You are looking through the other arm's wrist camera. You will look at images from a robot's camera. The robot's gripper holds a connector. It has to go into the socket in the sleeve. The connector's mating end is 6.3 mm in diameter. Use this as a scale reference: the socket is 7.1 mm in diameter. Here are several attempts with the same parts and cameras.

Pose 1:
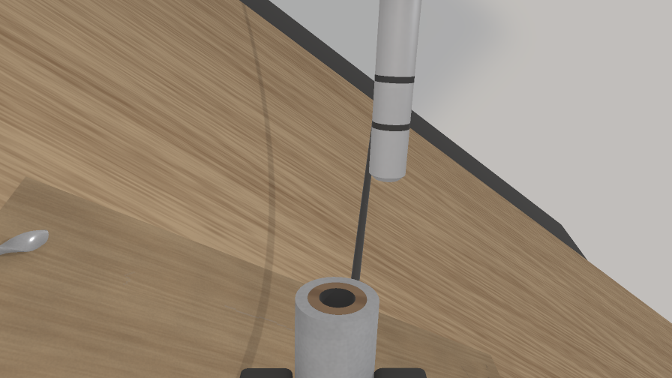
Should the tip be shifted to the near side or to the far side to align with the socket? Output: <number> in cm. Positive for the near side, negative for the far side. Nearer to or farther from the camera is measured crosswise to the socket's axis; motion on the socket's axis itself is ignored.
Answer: -0.04
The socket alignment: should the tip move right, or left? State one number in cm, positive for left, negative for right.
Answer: 0.79
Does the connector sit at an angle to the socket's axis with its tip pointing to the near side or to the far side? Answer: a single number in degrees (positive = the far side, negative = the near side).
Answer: 3
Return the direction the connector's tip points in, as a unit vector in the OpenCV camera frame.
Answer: [-0.03, 0.94, 0.34]
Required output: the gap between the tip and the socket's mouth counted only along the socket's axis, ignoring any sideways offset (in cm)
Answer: 2.47 cm

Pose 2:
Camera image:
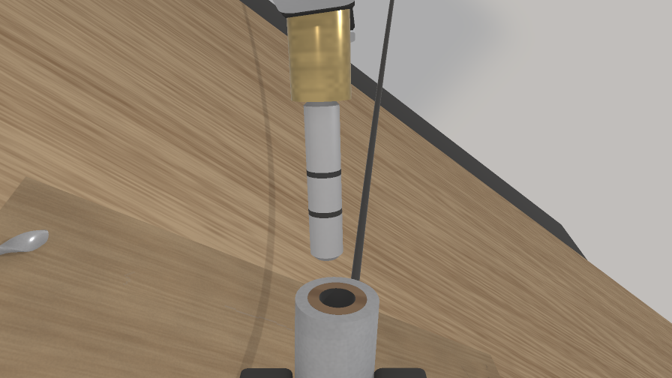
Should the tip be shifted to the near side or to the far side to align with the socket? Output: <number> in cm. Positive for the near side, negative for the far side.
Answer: 0.27
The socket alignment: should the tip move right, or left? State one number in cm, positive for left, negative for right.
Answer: -0.23
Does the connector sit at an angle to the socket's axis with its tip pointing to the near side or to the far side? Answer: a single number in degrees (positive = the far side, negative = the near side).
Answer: -1
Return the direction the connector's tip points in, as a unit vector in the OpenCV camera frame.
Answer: [0.03, 0.96, 0.28]
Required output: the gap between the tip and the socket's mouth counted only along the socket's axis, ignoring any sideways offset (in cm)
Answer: 0.75 cm

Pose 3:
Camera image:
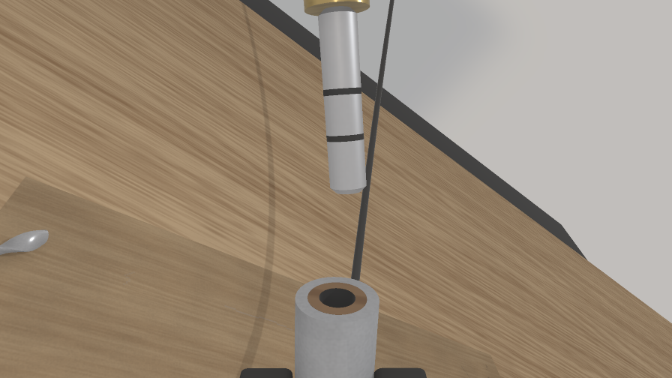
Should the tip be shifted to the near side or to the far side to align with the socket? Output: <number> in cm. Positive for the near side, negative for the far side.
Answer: -0.18
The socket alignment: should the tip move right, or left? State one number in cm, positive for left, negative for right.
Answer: 0.13
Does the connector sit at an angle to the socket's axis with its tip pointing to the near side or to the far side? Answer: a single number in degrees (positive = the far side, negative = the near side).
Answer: -6
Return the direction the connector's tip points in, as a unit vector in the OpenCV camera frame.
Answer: [0.07, 0.98, 0.20]
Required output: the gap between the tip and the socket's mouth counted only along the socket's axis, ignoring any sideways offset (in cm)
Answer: 2.23 cm

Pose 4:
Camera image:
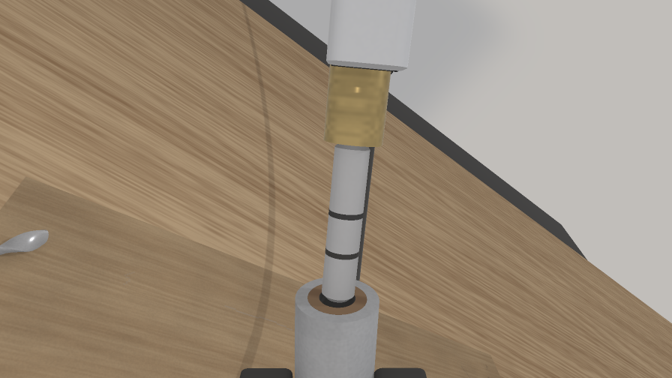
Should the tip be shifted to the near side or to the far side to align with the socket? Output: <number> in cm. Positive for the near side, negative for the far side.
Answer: -0.04
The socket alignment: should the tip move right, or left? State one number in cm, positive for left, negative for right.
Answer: 0.00
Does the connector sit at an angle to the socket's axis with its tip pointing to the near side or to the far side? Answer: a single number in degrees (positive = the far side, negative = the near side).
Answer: -5
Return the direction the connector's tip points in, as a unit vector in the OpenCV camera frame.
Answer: [-0.09, 0.97, 0.22]
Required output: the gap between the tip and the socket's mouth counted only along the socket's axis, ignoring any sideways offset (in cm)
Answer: 0.04 cm

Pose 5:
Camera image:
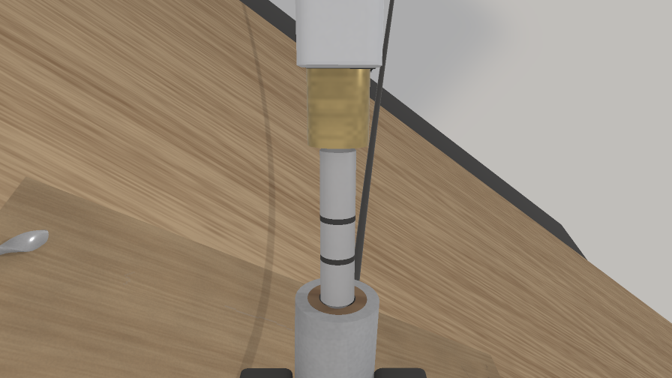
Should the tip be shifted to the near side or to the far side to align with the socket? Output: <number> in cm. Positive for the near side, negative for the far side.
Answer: -0.23
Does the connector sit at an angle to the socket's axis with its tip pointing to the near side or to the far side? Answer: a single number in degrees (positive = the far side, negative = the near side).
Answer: -4
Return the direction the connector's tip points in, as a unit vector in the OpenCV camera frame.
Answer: [0.00, 0.97, 0.23]
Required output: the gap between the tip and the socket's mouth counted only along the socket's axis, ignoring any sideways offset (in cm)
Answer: 0.03 cm
